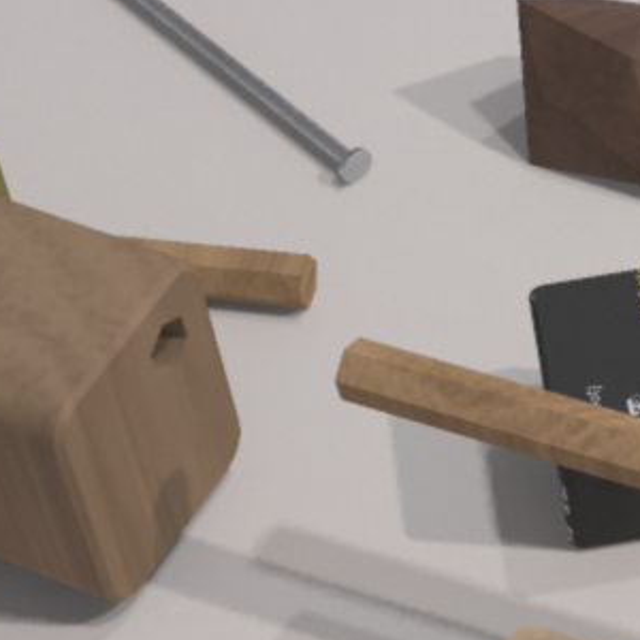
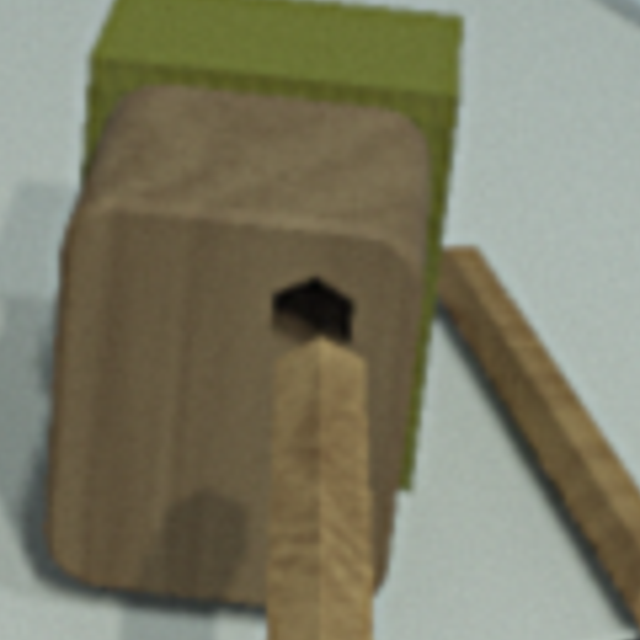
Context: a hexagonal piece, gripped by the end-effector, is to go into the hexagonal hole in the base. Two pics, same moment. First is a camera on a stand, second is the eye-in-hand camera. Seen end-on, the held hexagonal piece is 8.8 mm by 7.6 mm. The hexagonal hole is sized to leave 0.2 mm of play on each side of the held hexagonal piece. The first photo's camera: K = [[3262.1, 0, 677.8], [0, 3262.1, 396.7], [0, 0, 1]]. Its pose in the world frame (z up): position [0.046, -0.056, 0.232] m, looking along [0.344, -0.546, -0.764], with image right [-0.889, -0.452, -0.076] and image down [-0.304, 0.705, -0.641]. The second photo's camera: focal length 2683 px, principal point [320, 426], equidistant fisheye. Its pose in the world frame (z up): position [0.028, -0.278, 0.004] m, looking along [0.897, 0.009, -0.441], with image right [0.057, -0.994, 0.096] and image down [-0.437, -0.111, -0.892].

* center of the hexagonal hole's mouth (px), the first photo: [169, 346]
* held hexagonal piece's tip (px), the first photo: [350, 368]
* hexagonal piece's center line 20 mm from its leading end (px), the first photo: [484, 407]
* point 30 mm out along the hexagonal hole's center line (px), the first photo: [355, 413]
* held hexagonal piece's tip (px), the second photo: [319, 383]
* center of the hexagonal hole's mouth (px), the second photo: [311, 318]
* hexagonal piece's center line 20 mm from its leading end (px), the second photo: [319, 492]
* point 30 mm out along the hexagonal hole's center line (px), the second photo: [290, 458]
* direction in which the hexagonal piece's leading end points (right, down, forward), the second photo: [0.00, -0.44, 0.90]
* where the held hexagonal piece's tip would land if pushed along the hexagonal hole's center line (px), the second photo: [337, 253]
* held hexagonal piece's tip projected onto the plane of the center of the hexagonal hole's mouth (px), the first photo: [166, 303]
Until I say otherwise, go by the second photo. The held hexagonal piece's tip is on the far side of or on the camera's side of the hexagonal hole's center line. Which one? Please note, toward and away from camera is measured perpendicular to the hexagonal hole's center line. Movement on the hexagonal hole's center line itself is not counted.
camera's side
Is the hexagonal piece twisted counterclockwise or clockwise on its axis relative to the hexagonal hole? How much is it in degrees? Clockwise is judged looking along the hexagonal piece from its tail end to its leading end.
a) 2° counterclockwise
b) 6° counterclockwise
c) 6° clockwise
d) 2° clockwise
b
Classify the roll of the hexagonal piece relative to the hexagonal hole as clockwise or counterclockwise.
counterclockwise
